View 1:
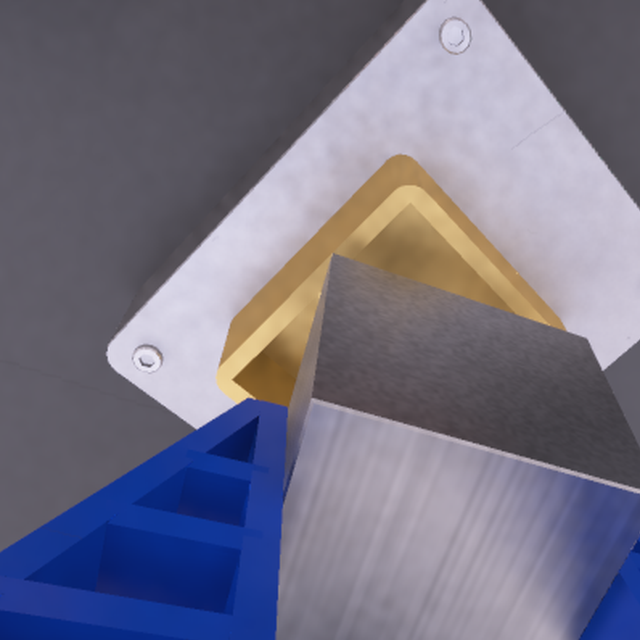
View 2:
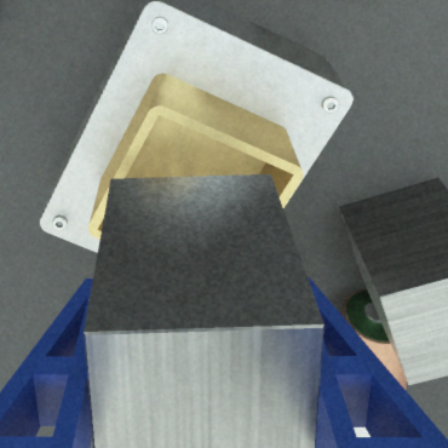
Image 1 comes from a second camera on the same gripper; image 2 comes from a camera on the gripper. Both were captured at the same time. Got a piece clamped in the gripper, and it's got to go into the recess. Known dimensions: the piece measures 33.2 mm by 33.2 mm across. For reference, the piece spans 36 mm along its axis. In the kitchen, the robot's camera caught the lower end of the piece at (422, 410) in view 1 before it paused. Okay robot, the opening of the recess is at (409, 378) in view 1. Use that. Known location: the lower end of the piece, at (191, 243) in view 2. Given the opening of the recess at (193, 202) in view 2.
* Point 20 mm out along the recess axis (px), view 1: (420, 448)
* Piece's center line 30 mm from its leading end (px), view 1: (434, 550)
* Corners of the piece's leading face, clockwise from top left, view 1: (332, 251), (586, 337), (493, 535), (268, 480)
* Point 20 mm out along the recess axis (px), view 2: (195, 269)
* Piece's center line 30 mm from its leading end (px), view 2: (201, 378)
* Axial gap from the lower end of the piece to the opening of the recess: 12 mm
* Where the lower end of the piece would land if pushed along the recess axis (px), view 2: (190, 206)
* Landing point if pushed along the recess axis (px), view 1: (416, 372)
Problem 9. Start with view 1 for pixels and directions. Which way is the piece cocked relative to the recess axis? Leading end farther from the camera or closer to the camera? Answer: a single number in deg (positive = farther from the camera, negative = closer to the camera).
-1
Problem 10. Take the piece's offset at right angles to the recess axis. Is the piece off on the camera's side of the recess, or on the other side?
the camera's side
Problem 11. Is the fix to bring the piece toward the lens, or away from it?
Away from the lens, 1 mm.
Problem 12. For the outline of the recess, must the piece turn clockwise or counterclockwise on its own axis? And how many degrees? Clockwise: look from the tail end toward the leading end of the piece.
Clockwise, 27°
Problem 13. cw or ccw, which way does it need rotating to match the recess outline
cw
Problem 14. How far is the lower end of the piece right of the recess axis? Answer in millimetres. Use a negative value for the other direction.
1
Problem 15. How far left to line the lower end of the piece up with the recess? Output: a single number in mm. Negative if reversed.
1
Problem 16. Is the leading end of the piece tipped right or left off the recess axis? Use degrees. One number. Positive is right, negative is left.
2
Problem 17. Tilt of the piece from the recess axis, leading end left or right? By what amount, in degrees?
Right, 2°
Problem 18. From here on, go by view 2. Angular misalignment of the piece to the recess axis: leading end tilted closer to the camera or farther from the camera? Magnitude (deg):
Farther, 2°
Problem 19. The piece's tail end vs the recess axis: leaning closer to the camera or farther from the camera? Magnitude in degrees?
Closer, 2°
